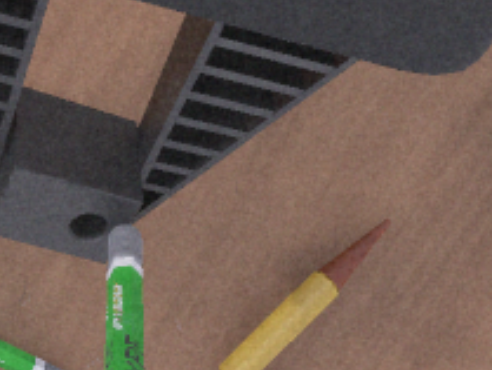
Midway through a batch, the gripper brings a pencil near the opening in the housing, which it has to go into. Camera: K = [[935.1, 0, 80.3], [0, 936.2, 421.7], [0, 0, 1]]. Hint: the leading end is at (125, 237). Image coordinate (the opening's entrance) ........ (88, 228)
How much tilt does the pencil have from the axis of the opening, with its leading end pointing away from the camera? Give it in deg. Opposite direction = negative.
+16
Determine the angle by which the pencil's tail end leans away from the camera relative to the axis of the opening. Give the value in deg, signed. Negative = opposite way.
-16
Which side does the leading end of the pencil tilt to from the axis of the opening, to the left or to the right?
right
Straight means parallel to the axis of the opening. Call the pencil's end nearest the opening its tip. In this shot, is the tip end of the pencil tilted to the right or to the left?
It's tilted to the right.
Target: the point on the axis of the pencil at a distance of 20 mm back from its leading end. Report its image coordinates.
(124, 284)
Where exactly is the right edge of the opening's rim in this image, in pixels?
(107, 227)
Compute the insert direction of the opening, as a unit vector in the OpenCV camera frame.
[-0.02, -0.85, 0.53]
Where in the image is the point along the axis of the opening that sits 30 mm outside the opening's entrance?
(92, 330)
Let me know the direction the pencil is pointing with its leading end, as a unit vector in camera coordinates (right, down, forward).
[0.04, -0.67, 0.74]
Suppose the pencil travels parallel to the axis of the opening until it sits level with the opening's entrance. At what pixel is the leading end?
(124, 232)
